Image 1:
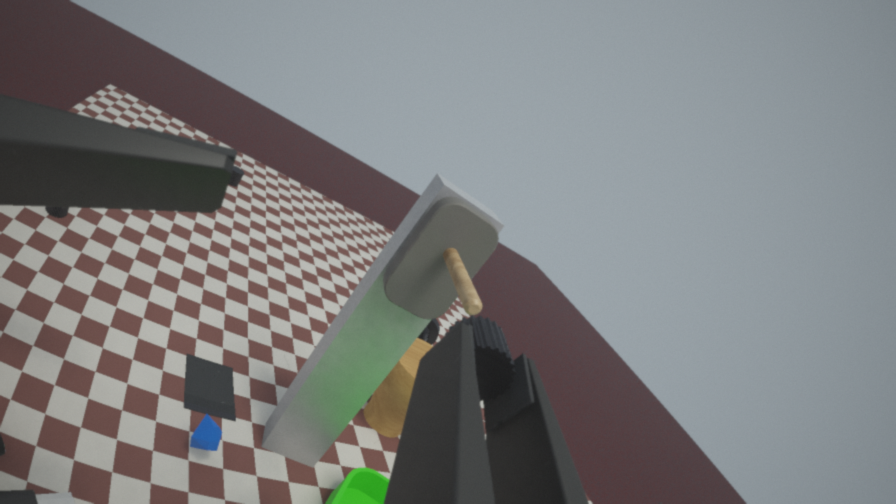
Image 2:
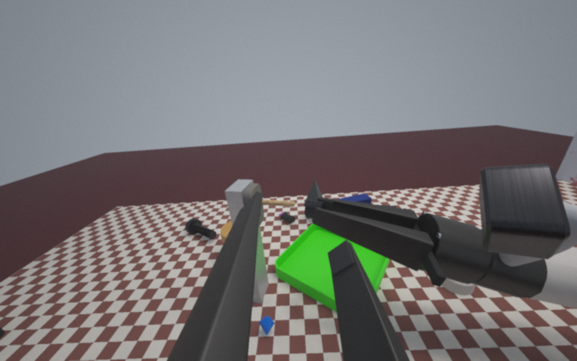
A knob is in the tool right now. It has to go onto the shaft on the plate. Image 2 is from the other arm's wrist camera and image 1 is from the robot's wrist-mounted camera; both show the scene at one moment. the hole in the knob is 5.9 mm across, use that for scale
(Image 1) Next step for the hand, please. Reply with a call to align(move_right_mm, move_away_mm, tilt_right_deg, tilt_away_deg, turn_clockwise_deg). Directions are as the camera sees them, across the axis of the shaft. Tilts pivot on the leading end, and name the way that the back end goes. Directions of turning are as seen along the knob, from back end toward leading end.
align(3.7, -2.0, 4, 7, 0)

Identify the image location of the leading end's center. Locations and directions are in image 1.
(473, 342)

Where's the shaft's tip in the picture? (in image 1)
(474, 309)

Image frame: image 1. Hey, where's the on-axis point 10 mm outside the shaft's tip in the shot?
(481, 327)

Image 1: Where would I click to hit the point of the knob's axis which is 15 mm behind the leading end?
(480, 372)

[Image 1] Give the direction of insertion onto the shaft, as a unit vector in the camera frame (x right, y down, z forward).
[-0.18, -0.40, 0.90]

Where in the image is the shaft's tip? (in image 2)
(294, 204)

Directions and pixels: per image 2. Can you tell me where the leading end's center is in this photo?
(307, 208)

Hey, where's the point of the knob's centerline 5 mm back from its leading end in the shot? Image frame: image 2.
(311, 209)

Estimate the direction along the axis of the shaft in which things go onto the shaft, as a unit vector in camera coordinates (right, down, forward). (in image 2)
[-0.97, -0.03, 0.25]

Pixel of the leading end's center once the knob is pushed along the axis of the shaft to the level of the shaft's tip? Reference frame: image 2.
(294, 207)

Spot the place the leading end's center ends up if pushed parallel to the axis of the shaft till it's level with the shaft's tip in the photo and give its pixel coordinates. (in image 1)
(464, 318)

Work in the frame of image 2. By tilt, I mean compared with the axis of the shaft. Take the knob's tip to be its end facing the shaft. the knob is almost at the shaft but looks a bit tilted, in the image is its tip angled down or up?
its tip is angled up.

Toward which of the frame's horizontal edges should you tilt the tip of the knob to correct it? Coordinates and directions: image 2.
Toward the bottom edge
